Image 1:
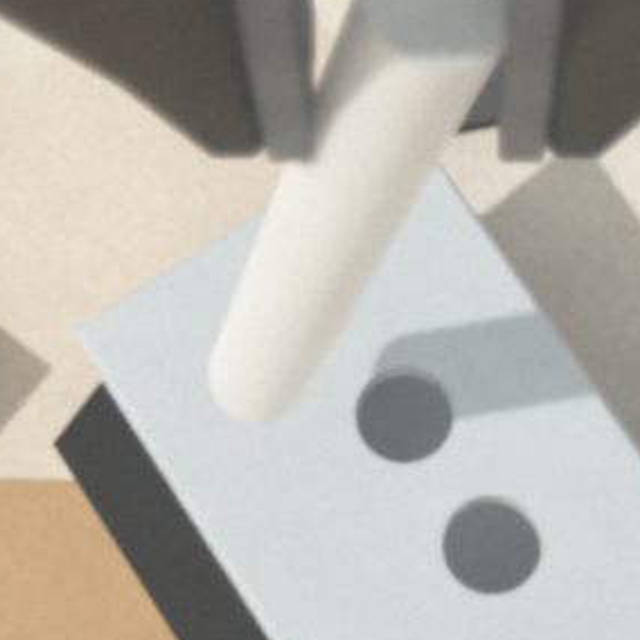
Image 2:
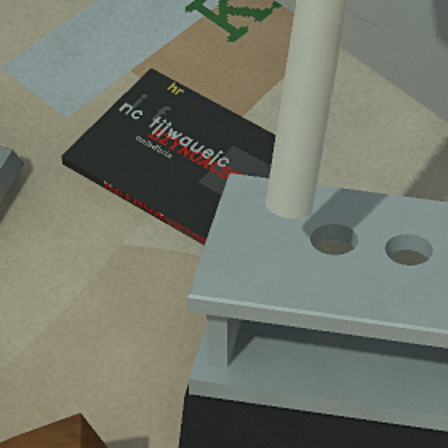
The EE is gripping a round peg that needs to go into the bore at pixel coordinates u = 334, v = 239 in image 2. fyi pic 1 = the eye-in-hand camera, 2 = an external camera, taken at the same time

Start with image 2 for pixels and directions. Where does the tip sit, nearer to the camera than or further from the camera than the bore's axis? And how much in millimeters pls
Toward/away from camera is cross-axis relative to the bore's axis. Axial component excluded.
nearer, 7 mm

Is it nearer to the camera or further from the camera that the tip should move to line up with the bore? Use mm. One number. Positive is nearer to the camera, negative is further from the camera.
-7

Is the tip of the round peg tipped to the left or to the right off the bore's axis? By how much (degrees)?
left, 6°

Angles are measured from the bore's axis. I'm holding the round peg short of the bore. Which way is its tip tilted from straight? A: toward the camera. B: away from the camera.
A

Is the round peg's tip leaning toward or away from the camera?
It's leaning toward the camera.

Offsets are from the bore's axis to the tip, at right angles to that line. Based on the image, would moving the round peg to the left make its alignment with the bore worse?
Yes
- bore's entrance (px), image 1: (404, 414)
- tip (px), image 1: (259, 373)
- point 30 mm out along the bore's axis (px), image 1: (397, 309)
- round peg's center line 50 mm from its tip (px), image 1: (371, 138)
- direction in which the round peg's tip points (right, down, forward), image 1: [-0.17, 0.26, 0.95]
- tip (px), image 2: (289, 205)
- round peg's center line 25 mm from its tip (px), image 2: (315, 45)
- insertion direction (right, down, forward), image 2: [-0.05, 0.76, 0.64]
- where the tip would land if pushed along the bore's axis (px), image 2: (287, 268)
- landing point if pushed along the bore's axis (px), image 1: (270, 410)

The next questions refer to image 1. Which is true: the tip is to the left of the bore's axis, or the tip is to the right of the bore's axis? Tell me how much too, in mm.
left, 9 mm
